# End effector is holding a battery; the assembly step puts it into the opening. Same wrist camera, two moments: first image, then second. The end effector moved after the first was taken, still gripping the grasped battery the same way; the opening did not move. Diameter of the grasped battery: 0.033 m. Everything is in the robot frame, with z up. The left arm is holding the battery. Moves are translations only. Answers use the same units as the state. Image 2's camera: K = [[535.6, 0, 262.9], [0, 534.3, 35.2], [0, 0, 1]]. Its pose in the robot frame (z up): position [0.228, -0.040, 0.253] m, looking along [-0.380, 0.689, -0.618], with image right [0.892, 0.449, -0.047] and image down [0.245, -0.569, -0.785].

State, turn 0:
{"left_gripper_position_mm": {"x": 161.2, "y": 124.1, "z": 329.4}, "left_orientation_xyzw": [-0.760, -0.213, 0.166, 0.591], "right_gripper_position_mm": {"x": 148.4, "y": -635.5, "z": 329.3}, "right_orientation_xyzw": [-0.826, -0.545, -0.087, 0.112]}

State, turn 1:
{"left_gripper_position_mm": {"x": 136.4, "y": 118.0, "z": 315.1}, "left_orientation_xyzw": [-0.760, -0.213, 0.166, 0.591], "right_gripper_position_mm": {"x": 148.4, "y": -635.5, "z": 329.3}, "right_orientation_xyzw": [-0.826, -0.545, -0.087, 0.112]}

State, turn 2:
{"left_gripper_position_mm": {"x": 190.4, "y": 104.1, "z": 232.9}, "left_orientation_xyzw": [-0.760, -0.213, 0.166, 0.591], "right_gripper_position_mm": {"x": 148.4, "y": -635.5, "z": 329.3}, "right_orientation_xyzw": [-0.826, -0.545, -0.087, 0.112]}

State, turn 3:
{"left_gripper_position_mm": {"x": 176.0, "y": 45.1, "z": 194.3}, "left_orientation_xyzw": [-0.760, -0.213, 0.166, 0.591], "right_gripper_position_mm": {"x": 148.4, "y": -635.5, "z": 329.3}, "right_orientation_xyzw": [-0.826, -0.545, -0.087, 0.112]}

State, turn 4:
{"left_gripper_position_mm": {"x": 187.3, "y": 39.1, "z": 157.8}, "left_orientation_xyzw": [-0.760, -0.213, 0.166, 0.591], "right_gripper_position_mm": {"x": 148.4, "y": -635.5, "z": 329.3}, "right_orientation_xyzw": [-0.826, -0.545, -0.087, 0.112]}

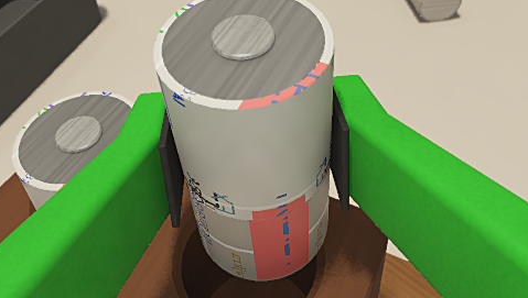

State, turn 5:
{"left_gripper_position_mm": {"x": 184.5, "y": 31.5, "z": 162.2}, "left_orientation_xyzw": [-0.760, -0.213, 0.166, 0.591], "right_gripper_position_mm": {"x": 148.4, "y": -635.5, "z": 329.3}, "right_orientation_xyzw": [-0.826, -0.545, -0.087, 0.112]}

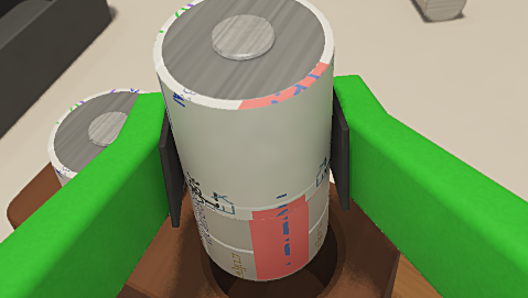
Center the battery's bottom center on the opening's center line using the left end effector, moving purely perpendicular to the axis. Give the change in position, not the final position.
{"x": 3.4, "y": -1.9, "z": 0.0}
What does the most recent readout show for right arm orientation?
[-0.826, -0.545, -0.087, 0.112]
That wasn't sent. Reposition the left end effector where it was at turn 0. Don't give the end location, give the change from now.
{"x": -23.3, "y": 92.6, "z": 167.2}
